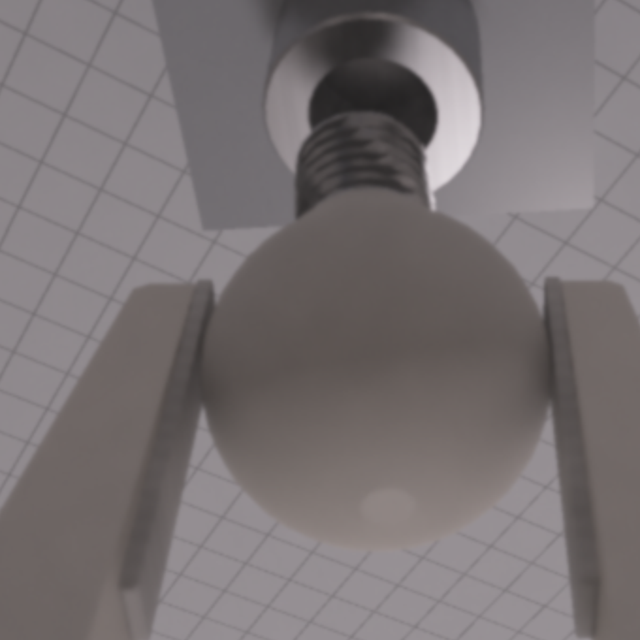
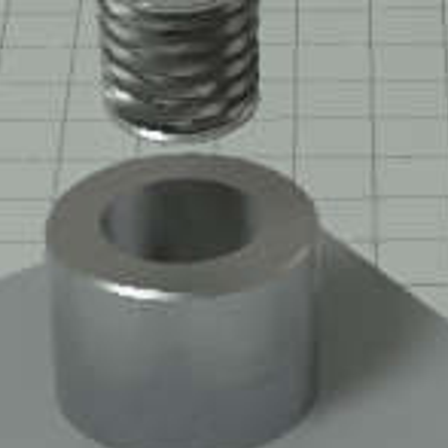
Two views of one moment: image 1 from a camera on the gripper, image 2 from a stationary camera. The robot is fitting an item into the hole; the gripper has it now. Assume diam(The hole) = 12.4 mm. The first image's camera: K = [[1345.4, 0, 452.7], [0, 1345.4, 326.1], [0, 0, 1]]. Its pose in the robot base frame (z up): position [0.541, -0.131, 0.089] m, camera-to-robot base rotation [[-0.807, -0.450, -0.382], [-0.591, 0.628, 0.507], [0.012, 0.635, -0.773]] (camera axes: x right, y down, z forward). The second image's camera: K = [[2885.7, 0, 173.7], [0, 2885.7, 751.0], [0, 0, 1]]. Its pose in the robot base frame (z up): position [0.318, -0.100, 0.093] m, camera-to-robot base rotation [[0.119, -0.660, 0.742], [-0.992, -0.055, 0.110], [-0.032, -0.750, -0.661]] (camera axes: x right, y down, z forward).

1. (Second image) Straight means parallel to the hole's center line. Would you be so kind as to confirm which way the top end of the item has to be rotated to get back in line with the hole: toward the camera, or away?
Away
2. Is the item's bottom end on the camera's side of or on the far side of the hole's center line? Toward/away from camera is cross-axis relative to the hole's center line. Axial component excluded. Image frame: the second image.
far side
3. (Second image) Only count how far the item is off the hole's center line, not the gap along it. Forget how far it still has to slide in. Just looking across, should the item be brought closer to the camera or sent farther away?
closer
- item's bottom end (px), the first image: (361, 164)
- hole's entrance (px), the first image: (373, 116)
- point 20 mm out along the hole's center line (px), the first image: (365, 240)
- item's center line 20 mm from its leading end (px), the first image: (372, 312)
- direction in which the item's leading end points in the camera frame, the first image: [-0.10, -0.66, 0.74]
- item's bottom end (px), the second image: (181, 102)
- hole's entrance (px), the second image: (181, 220)
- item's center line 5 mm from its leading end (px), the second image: (179, 44)
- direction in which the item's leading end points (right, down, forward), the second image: [0.03, 0.68, 0.73]
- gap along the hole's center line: 9.4 mm
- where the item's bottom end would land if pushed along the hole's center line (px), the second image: (184, 213)
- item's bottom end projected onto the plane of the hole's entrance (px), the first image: (365, 110)
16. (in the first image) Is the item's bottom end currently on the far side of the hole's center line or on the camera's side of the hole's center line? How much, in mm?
0.6 mm to the camera's side
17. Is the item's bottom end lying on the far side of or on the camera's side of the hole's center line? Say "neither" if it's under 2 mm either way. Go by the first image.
neither
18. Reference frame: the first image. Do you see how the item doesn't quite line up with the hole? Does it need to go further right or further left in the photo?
It needs to go further right.
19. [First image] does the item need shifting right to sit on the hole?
yes
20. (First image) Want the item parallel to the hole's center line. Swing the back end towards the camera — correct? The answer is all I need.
yes
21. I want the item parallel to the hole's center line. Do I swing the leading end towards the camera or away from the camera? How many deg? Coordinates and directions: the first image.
2 deg away
